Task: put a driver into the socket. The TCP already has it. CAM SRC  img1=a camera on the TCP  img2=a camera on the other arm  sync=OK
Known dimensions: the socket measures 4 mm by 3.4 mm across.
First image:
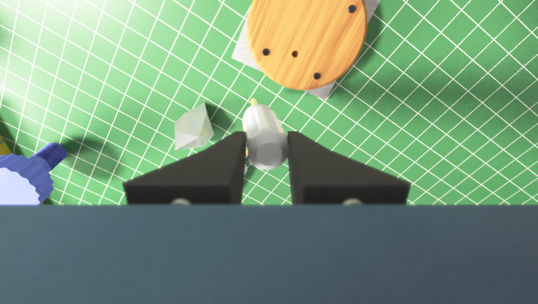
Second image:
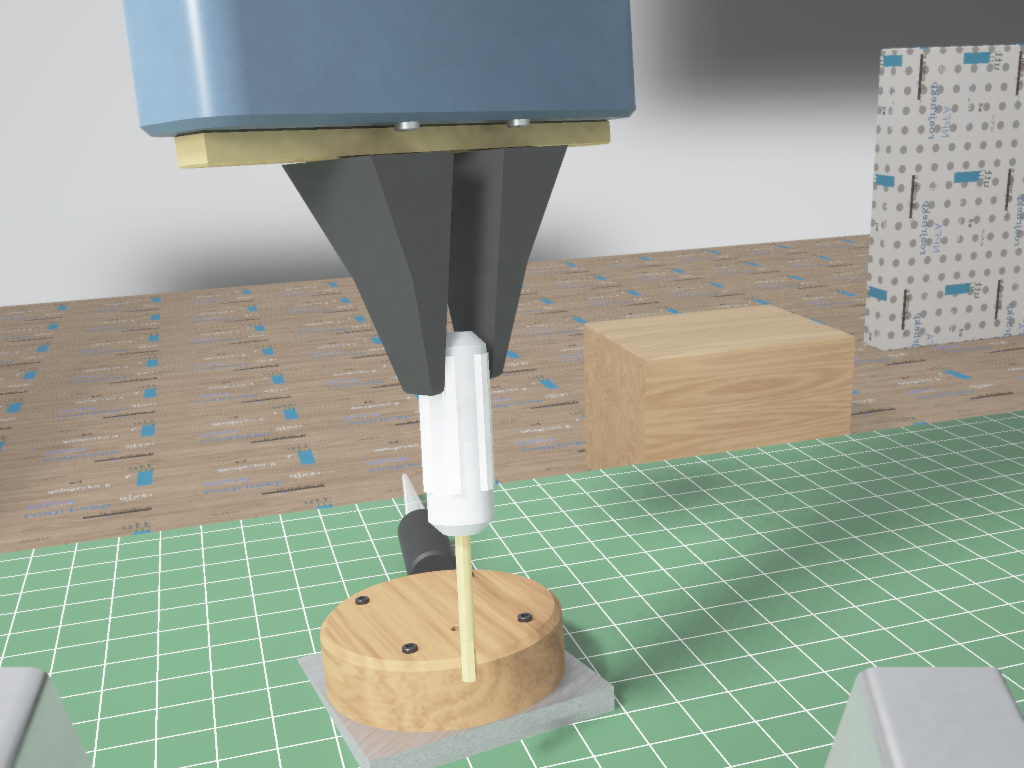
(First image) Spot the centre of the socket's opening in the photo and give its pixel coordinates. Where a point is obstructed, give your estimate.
[295, 54]
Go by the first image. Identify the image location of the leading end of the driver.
[253, 100]
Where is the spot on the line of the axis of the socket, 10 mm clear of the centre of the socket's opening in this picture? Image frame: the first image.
[297, 56]
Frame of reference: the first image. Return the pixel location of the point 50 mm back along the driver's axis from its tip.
[261, 127]
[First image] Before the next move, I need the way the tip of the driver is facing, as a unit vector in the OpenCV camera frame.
[-0.11, -0.39, 0.91]
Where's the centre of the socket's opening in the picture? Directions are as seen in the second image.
[457, 627]
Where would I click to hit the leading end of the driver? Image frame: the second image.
[470, 680]
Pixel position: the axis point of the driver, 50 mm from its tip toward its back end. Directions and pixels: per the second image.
[458, 461]
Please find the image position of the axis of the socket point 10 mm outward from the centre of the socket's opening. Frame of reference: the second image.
[454, 591]
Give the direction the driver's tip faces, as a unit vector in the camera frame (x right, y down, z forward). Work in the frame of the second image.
[0.05, 1.00, 0.07]
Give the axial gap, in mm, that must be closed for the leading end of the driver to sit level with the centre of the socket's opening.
2.1 mm
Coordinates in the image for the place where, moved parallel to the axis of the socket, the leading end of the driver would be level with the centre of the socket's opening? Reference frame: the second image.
[470, 689]
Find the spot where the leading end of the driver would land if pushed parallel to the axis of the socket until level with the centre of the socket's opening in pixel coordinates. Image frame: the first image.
[253, 99]
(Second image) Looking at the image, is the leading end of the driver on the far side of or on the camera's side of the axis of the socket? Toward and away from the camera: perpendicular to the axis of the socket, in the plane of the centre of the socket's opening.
camera's side
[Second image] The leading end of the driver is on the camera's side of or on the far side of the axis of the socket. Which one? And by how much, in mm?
camera's side, 35.2 mm
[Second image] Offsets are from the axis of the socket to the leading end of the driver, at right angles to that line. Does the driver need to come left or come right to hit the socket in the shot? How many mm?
Left, 1.8 mm
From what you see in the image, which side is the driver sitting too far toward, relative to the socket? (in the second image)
The right
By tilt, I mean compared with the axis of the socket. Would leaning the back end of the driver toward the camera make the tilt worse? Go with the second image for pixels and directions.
No
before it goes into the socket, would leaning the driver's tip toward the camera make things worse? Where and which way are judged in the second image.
yes
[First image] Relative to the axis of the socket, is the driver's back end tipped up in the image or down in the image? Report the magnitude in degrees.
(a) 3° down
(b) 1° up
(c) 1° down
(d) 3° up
d
